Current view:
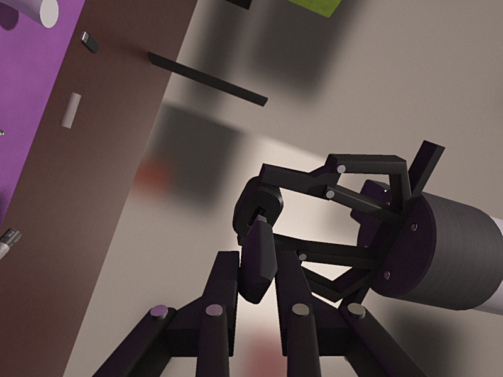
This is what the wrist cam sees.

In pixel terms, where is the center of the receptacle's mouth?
[256, 217]

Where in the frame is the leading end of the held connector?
[256, 226]

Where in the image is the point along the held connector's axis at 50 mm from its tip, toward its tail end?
[257, 289]

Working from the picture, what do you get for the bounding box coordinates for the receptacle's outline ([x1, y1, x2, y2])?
[246, 205, 266, 229]

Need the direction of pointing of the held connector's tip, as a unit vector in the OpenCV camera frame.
[0.01, -0.30, 0.95]

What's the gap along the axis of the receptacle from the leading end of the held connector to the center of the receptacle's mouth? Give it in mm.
12 mm

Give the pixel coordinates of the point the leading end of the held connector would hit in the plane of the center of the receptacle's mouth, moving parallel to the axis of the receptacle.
[256, 216]

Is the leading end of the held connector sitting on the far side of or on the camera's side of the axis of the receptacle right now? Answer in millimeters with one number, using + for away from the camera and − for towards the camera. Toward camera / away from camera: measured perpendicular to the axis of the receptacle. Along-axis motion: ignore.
-1

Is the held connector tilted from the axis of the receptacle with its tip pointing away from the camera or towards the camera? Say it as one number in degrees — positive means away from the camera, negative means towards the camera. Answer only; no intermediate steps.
0

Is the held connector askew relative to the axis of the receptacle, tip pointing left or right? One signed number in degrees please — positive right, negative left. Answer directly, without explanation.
0

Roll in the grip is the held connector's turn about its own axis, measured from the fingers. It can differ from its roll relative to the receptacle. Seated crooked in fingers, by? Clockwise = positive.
+27°

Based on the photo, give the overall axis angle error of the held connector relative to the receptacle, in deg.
0 deg
